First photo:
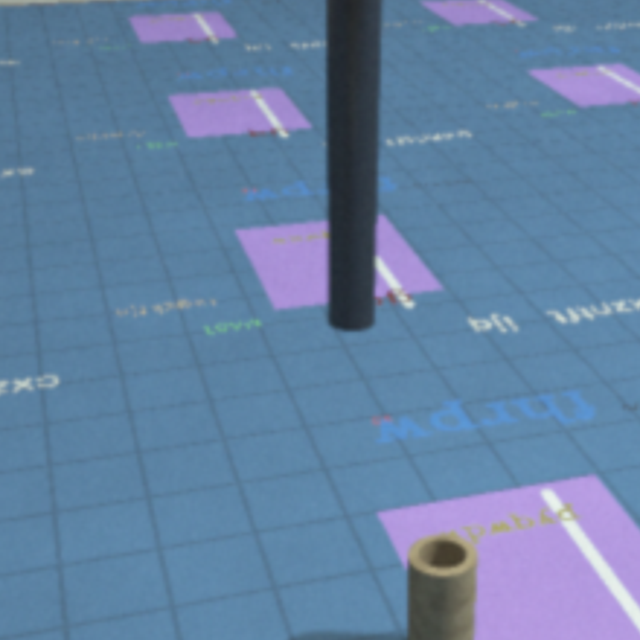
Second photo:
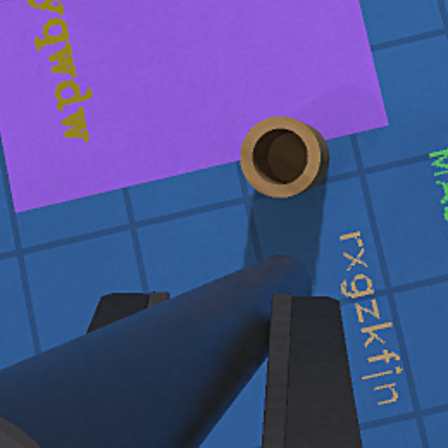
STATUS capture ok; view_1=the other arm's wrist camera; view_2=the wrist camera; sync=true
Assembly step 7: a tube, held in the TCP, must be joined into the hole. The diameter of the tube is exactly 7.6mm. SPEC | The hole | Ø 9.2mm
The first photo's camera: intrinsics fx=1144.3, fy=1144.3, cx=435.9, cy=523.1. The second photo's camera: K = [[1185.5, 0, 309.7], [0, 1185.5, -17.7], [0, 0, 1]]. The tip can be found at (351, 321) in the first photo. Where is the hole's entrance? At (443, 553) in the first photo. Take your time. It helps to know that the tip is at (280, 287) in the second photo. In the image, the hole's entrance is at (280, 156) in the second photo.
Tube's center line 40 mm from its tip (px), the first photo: (353, 54)
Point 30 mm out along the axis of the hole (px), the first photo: (445, 414)
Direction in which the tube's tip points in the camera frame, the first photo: [-0.05, 0.81, 0.59]
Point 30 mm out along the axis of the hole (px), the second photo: (258, 154)
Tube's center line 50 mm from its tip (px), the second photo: (228, 327)
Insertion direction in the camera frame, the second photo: [0.07, 0.15, 0.99]
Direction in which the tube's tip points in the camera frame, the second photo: [0.06, 0.19, 0.98]
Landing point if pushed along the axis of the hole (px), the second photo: (311, 255)
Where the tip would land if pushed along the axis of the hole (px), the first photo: (359, 574)

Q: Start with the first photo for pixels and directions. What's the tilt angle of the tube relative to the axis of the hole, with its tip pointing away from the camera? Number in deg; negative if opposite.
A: 1

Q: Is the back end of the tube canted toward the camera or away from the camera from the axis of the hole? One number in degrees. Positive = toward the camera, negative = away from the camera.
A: 1

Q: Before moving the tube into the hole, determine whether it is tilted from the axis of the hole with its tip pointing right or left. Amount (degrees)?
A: Left, 2°

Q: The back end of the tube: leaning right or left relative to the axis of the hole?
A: Right

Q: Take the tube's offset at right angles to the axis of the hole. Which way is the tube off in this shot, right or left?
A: It's off to the left.

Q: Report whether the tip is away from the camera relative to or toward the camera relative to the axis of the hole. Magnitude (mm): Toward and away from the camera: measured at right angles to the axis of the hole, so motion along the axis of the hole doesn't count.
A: Toward, 6 mm

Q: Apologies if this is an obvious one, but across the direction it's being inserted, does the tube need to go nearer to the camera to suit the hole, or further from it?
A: further

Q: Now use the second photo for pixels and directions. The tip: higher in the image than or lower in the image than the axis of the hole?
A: Lower
